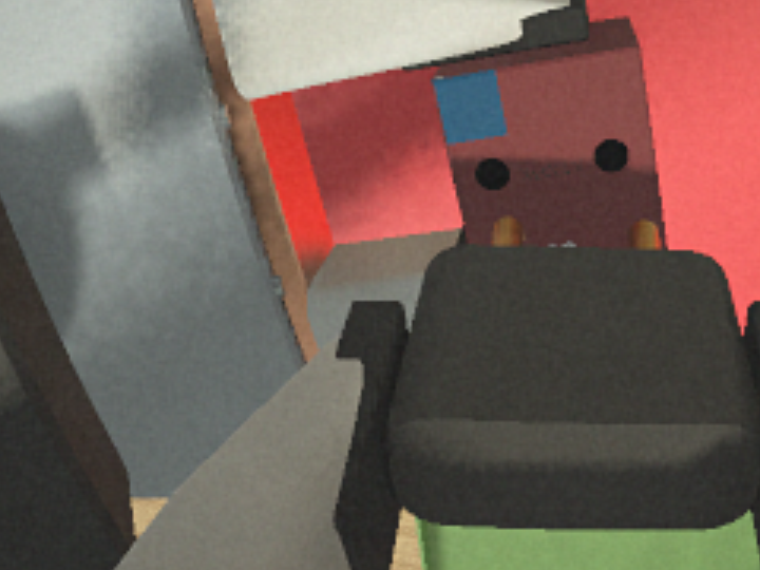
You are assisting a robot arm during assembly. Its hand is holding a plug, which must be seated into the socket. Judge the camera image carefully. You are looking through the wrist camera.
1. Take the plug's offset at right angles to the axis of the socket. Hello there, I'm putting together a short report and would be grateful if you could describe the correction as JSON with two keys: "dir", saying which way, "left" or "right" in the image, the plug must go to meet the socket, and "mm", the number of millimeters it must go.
{"dir": "left", "mm": 4}
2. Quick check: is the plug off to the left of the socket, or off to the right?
It's off to the right.
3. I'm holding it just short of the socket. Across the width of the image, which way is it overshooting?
To the right.
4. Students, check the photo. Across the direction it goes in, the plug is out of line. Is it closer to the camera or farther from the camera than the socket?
Farther
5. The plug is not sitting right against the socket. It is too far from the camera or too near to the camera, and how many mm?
Too far from the camera, by 4 mm.
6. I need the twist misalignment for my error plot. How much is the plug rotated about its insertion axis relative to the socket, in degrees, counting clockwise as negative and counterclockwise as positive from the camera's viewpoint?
-11.0°
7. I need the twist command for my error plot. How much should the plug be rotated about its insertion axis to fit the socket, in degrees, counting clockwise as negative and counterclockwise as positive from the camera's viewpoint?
11.0°
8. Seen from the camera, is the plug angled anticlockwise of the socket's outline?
No
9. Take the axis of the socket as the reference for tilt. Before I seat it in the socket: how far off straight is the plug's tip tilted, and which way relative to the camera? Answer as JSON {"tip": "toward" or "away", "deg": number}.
{"tip": "toward", "deg": 7.3}
